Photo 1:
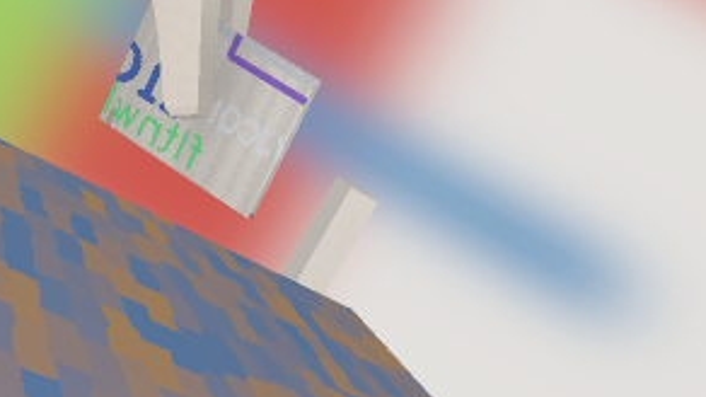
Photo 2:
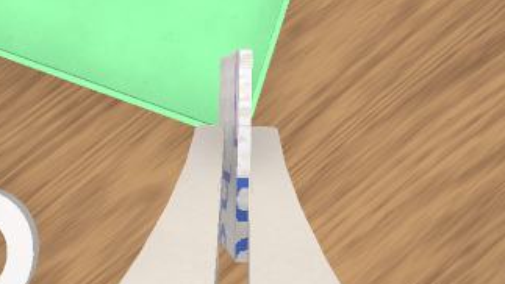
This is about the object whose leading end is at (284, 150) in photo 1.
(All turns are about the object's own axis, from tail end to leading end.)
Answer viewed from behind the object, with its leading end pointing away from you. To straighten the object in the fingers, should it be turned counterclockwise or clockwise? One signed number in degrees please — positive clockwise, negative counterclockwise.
-9
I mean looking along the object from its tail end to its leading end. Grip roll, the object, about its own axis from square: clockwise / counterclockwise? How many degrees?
9° clockwise
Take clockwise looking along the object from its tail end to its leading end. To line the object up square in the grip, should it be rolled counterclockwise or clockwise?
counterclockwise
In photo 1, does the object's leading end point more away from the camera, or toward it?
toward
